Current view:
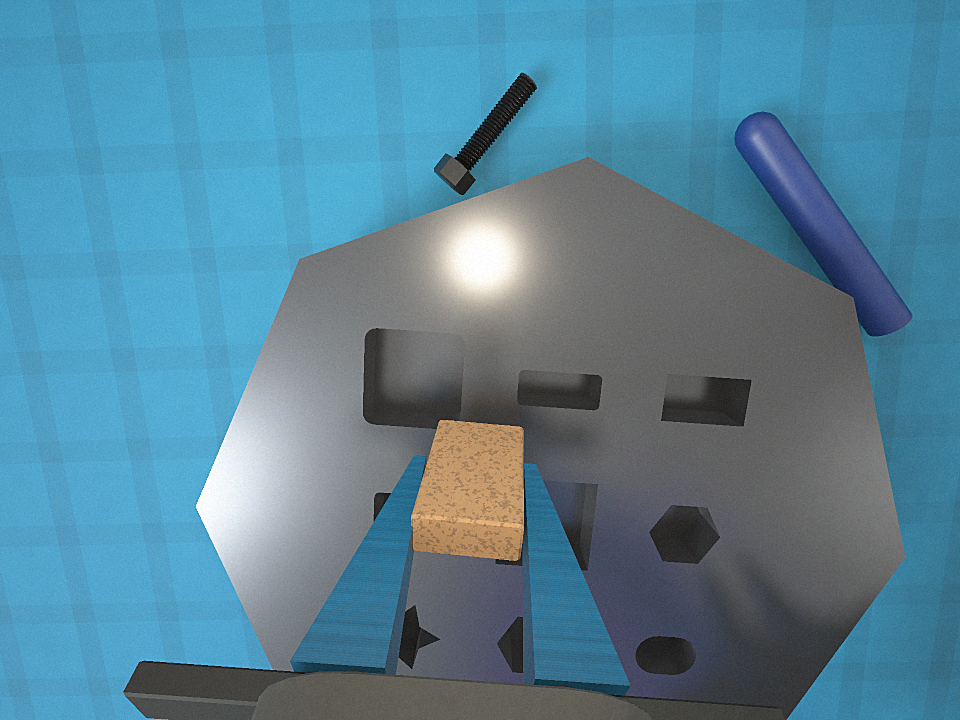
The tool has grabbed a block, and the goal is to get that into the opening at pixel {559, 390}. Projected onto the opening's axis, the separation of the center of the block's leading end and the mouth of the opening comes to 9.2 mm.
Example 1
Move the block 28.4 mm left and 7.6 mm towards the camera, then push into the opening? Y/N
No. That move goes the wrong way. Swing the block's rear end 6 deg right and 12 deg towards the camera, pivoting on its tip. Move the block 28.4 mm right and 7.6 mm towards the camera. Then guide it straight in.

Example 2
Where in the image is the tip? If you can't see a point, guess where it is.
(480, 437)

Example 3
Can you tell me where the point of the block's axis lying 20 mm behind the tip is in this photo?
(474, 475)

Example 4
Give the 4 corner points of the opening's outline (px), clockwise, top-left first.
(519, 369), (602, 375), (598, 410), (516, 404)

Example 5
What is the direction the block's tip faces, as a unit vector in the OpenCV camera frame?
[0.08, -0.40, 0.91]

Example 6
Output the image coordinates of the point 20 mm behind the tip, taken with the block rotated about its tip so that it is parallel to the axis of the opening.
(479, 461)

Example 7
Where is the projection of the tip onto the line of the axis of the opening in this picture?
(563, 397)

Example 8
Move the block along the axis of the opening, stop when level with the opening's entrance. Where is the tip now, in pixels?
(480, 428)
